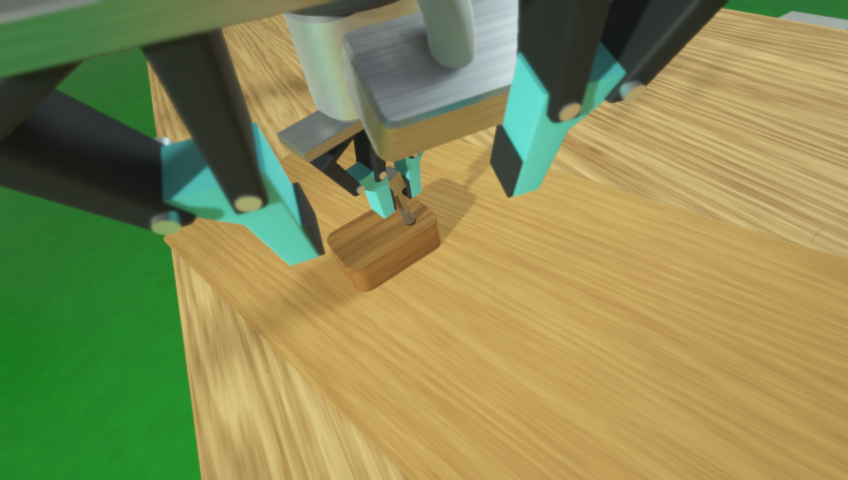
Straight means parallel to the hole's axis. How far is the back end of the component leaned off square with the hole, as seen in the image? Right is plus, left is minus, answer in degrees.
-7°
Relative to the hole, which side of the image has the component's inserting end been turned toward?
Right
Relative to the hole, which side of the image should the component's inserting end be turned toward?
Left
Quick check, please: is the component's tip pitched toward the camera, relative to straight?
No
